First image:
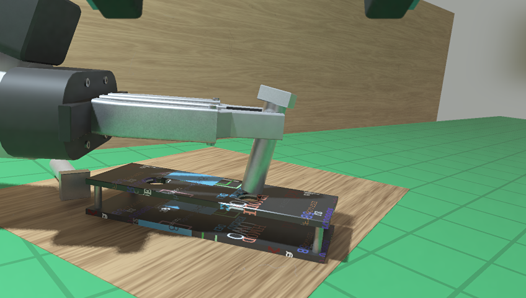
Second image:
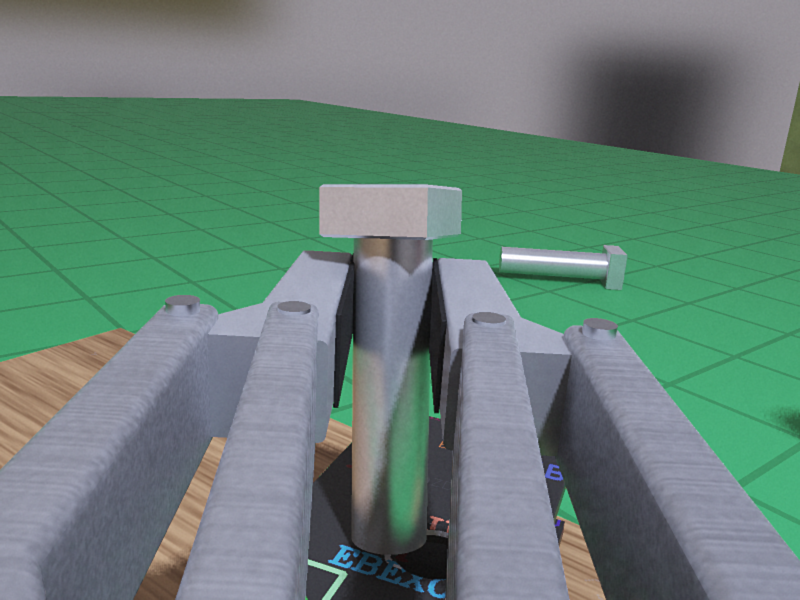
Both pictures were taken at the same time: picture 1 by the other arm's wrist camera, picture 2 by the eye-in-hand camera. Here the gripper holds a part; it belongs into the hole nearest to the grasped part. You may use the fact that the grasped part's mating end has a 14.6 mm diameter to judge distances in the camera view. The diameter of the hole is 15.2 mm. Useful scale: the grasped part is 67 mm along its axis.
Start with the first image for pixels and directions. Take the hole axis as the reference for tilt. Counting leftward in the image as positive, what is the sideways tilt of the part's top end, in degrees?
-11°

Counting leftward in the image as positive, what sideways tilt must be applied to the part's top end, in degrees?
11°

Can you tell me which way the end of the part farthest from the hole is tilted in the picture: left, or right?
Right

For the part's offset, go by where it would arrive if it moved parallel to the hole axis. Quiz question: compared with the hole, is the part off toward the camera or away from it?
Away from it

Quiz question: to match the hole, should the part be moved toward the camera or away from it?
Toward it

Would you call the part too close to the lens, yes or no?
No

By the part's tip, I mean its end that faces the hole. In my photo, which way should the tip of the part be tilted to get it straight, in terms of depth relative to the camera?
Away from the camera

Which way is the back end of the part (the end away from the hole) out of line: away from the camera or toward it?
Away from the camera
